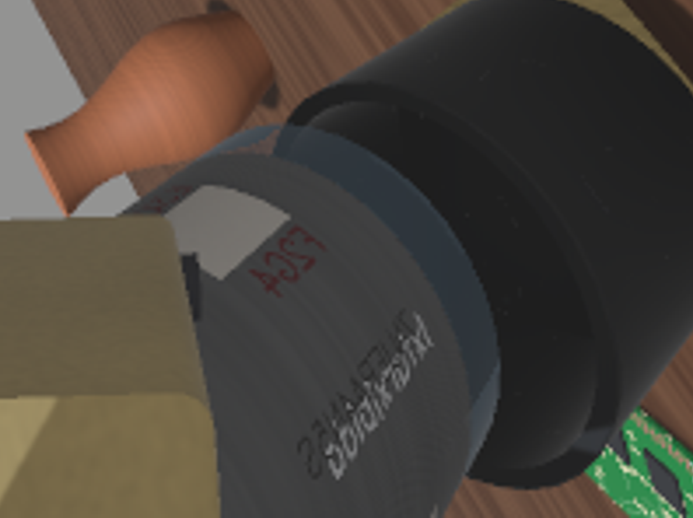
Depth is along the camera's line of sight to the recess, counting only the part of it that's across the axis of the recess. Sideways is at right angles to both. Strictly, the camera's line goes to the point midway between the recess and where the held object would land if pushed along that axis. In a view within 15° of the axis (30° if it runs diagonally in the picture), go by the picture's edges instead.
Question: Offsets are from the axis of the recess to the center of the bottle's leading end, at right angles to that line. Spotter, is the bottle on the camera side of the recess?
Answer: No

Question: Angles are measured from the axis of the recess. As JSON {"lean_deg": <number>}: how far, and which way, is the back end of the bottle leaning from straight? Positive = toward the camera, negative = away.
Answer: {"lean_deg": 12}

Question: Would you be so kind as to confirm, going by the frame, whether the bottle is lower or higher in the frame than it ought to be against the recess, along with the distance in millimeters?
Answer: Higher, 5.8 mm
